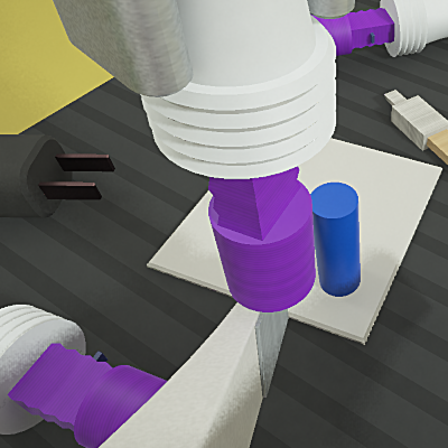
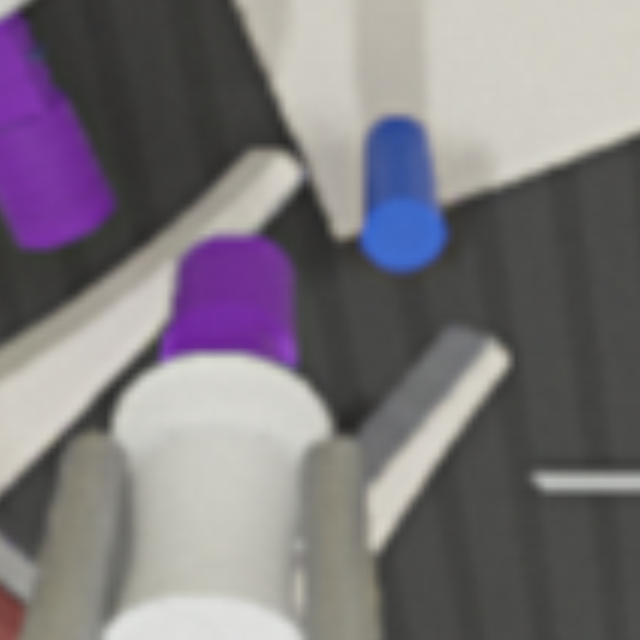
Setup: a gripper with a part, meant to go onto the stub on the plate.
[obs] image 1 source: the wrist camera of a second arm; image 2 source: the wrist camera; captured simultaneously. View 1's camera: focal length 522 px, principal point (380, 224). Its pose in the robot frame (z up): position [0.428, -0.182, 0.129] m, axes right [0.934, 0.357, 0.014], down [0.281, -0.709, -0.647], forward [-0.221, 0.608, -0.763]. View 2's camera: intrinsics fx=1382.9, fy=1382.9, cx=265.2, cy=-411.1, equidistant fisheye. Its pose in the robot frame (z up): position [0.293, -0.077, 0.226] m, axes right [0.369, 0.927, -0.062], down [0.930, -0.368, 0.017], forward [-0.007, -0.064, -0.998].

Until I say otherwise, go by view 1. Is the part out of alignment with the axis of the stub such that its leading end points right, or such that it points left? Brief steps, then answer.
Leading end at (272, 275)
50 mm back along its center line: (238, 62)
If it were straight, that would be at (218, 65)
The difference has a component of 19.3 px right
At about 7.52 px/mm, that's 19.3 / 7.52 = 2.6 mm
Its rear end leans asin(2.6 / 50) = 3° that way, so its leading end points left
Answer: left
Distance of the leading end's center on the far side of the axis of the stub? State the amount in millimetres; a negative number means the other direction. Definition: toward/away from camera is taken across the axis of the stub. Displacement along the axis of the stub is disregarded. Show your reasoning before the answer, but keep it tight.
View 1: leading end at (272, 275), stub at (333, 199)
View 2: leading end at (233, 281), stub at (402, 234)
Let g be the gap along the axis, d the offset away from view 1's camera, and s the offset to the right in view 1
s ≈ -16.0 mm
In view 1 it looks -14.9 mm out along the axis: 0.68 g + 0.73 d + 0.07 s = -14.9
In view 2 it looks 5.8 mm out along the axis: 0.47 g - 0.67 d + 0.57 s = 5.8
Solving: g = 2.1 mm, d = -20.8 mm
Answer: -20.8
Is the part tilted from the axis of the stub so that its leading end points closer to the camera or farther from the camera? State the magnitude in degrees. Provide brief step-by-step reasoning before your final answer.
If it were straight, the part would be seen about 36° from end-on
It's seen about 36° from end-on
Its rear end leans 36 - 36 = 0°
Answer: 0 deg
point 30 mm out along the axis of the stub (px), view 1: (325, 96)
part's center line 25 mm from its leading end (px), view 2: (226, 372)
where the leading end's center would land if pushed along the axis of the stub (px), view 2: (234, 275)
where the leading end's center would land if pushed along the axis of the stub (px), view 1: (273, 281)
